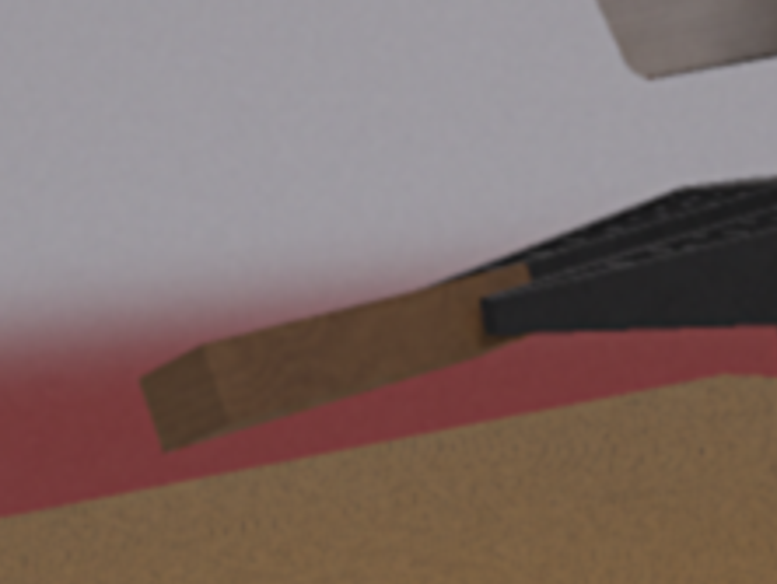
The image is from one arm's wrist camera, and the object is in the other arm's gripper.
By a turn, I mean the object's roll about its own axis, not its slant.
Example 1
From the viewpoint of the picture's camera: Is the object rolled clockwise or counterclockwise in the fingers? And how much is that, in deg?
16 deg counterclockwise
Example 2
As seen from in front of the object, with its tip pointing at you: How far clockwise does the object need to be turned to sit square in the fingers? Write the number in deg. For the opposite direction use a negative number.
16
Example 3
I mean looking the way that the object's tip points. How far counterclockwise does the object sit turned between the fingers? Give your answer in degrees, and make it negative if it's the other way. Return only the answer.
-16
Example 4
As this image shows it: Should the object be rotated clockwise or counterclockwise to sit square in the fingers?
clockwise
